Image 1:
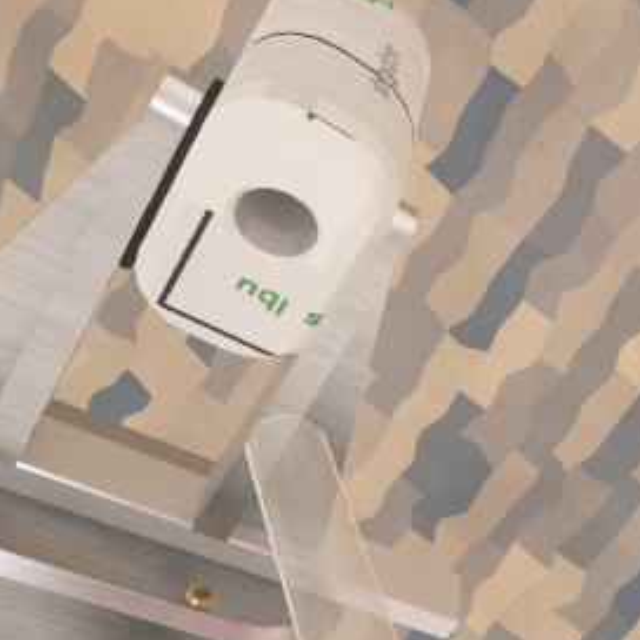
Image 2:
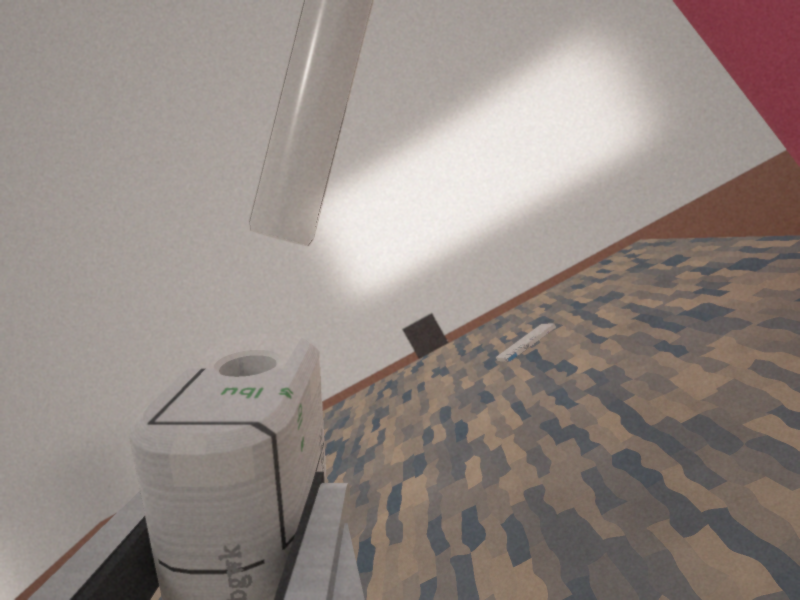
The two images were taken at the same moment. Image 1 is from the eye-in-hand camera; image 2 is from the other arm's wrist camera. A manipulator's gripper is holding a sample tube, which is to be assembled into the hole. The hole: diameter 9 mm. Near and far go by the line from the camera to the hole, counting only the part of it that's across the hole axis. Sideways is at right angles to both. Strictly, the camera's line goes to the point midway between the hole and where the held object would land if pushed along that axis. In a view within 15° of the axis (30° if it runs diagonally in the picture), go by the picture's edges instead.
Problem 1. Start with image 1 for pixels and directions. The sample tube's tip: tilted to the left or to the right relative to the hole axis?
Left
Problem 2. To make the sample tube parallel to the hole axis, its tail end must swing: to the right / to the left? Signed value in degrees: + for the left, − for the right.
17
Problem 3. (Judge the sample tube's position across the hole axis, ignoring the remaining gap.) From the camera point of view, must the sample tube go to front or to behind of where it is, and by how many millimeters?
To front, 12.1 mm
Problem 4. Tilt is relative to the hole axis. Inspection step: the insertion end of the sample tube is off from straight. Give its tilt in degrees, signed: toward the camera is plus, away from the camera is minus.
-12°
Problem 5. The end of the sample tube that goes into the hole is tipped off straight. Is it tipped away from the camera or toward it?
away
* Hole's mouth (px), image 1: (275, 226)
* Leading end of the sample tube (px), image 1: (285, 441)
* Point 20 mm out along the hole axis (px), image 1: (236, 326)
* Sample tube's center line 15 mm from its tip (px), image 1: (311, 522)
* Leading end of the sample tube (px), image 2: (279, 238)
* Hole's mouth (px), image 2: (248, 362)
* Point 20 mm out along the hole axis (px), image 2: (234, 240)
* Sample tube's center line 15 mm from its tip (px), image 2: (308, 122)
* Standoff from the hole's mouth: 22.0 mm
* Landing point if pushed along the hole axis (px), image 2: (291, 394)
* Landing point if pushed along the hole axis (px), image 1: (319, 328)
